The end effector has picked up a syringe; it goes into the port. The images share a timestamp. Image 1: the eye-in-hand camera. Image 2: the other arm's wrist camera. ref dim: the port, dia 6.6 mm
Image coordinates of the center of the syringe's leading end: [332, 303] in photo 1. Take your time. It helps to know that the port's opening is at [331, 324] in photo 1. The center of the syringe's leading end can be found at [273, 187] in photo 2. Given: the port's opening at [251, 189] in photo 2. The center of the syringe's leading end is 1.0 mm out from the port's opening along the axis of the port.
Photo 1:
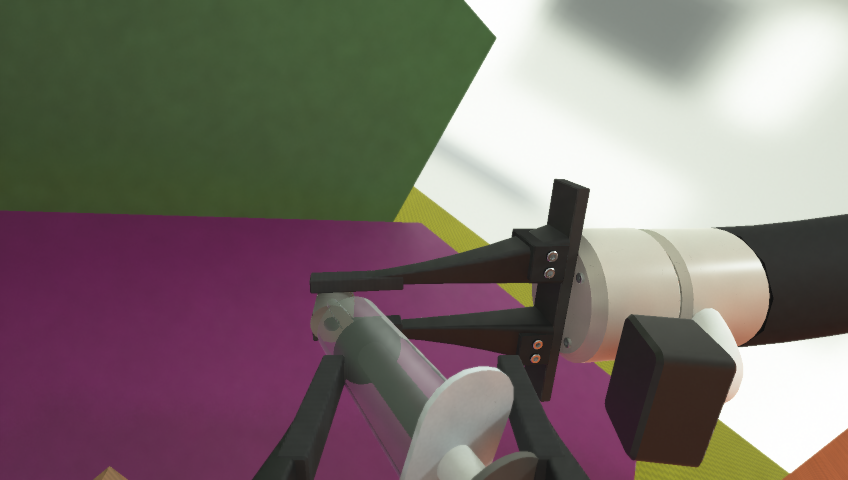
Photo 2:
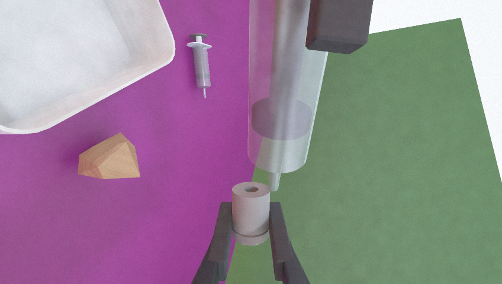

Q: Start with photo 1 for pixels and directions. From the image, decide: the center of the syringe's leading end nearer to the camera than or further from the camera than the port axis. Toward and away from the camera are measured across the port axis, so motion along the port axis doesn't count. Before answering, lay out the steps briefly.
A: Photo 1: tip at [332, 303], port at [331, 324]
Photo 2: tip at [273, 187], port at [251, 189]
Let g be the gap along the axis, d the offset away from photo 1's camera, and s the offset to the right in photo 1
s ≈ -1.2 mm
In photo 1 it looks -8.1 mm out along the axis: 0.51 g + 0.86 d + 0.01 s = -8.1
In photo 2 it looks 0.7 mm out along the axis: 0.91 g + 0.07 d - 0.4 s = 0.7
Solving: g = 1.0 mm, d = -10.0 mm
So: Nearer
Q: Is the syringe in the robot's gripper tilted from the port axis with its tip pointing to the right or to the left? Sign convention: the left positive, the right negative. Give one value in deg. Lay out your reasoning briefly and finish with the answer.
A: Tip at [332, 303]
50 mm back along its center line: [385, 372]
If it were straight, that would be at [318, 385]
The difference has a component of 64.9 px to the right
At about 3.42 px/mm, that's 64.9 / 3.42 = 19.0 mm
Its rear end leans asin(19.0 / 50) = 22° that way, so its tip points to the left
So: 22
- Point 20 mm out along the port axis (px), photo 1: [327, 352]
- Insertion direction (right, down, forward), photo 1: [-0.14, -0.33, 0.93]
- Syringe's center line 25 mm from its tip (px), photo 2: [278, 143]
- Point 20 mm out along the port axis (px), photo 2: [251, 146]
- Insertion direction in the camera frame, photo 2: [-0.01, 0.97, 0.23]
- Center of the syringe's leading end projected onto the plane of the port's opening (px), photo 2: [273, 189]
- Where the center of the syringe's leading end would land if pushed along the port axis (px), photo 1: [332, 302]
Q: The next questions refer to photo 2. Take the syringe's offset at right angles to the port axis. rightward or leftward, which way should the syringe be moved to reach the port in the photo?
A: leftward
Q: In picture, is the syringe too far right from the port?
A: Yes
